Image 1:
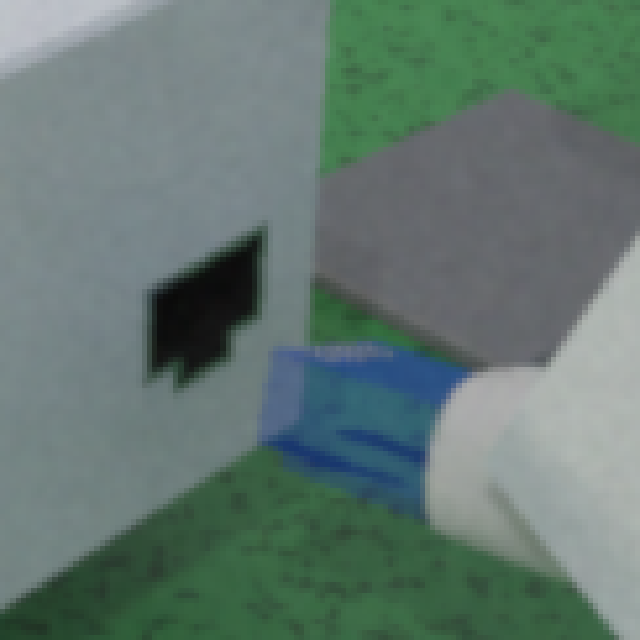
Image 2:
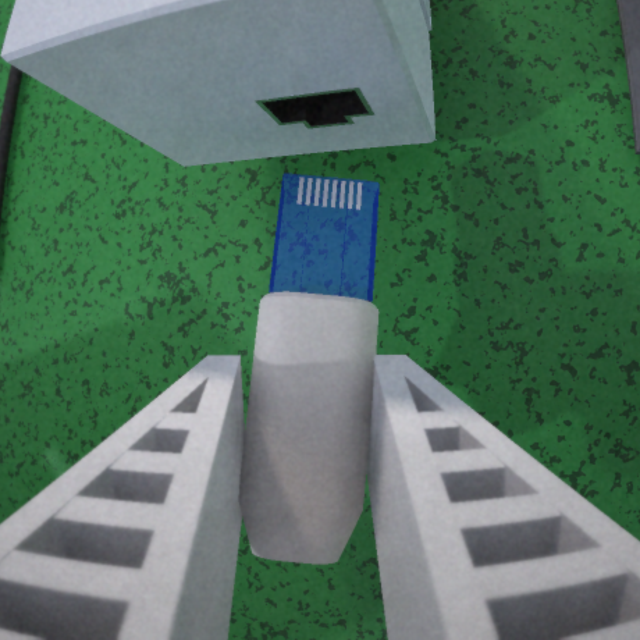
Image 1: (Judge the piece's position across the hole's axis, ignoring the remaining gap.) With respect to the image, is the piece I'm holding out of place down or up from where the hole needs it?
down
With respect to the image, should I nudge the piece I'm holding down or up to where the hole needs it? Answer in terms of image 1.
up
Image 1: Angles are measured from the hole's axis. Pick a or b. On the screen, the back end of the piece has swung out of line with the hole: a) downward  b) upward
b
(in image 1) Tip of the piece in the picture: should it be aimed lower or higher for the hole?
higher
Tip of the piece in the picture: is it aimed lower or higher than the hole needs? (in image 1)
lower
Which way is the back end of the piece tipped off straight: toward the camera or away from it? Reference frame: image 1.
The back end is tipped toward the camera.
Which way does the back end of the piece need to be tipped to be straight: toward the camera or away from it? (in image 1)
The back end needs to be tipped away from the camera.
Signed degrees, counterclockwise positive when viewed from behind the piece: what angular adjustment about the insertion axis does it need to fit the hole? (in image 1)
+20
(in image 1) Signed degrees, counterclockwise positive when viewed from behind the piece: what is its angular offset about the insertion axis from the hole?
-20
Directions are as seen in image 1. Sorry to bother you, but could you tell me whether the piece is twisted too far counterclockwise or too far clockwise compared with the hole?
Clockwise
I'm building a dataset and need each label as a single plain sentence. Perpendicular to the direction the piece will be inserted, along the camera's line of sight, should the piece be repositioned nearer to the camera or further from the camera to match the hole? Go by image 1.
It should be repositioned nearer to the camera.
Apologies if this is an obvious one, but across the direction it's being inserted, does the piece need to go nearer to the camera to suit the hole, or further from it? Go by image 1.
nearer
